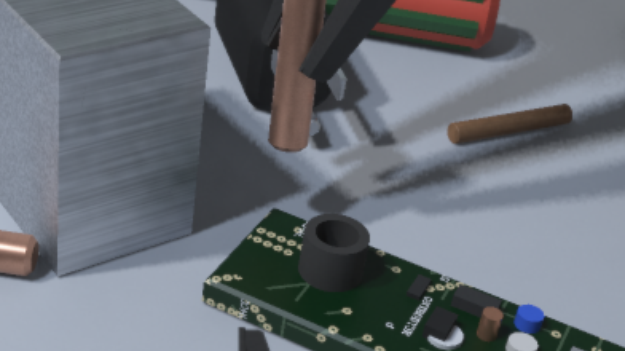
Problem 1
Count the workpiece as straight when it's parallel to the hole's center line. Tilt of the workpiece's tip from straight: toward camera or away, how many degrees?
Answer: Toward, 14.7°

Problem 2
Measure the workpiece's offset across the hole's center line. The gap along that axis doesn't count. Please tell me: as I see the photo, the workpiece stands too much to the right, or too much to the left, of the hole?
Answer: Too much to the left

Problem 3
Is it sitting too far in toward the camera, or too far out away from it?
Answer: Too far out away from it

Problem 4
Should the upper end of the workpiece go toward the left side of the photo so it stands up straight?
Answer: No

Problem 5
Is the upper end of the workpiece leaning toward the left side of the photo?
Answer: Yes

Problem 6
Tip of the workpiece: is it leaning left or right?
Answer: Right.
